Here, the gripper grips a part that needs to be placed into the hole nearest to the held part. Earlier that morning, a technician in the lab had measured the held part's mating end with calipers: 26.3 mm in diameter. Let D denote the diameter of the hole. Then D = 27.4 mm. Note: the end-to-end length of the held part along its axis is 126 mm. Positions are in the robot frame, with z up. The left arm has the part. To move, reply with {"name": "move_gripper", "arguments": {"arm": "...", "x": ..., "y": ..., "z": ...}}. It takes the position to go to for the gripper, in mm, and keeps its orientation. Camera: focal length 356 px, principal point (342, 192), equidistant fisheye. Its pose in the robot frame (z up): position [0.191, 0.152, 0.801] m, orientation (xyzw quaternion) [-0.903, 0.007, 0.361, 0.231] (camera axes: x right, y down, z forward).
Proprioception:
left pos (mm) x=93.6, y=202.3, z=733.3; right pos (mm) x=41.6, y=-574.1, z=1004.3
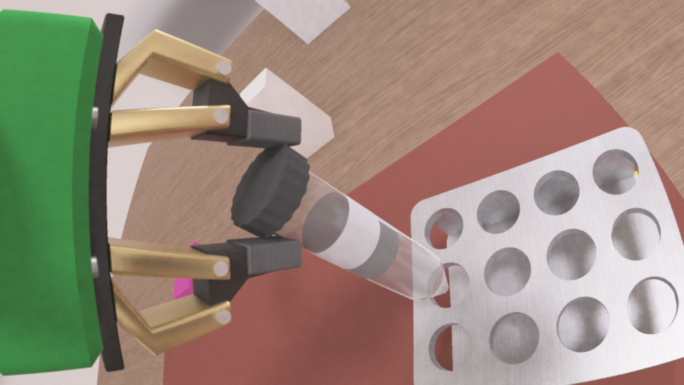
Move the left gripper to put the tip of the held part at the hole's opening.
{"name": "move_gripper", "arguments": {"arm": "left", "x": 94.0, "y": 205.0, "z": 729.0}}
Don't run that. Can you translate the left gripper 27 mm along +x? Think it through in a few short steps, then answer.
Now at x=93.6, y=202.3, z=733.3
Move by x=27.0, y=0.0, z=0.0
x: 93.6 + 27.0 = 120.6
y: 202.3 + 0.0 = 202.3
z: 733.3 + 0.0 = 733.3
Answer: {"name": "move_gripper", "arguments": {"arm": "left", "x": 120.6, "y": 202.3, "z": 733.3}}
